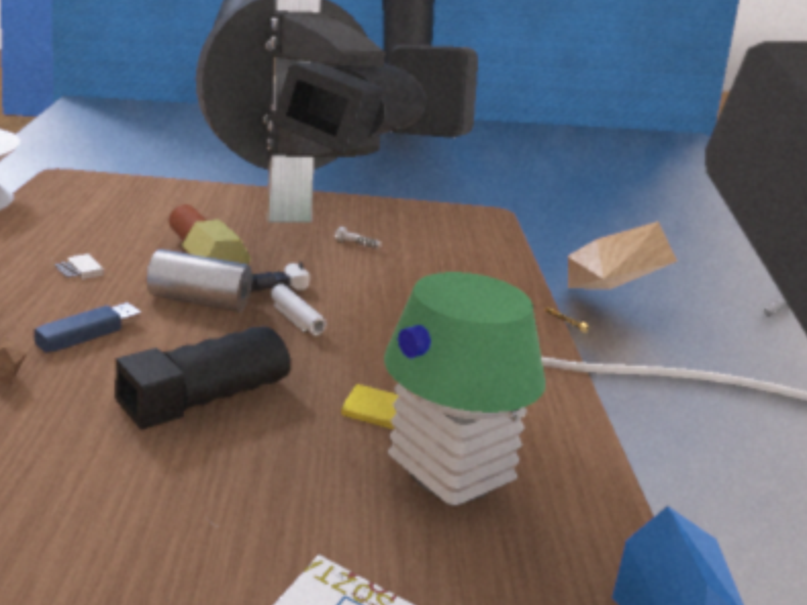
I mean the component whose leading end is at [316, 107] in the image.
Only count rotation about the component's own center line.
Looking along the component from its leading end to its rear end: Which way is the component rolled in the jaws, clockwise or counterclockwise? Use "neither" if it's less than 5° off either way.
clockwise
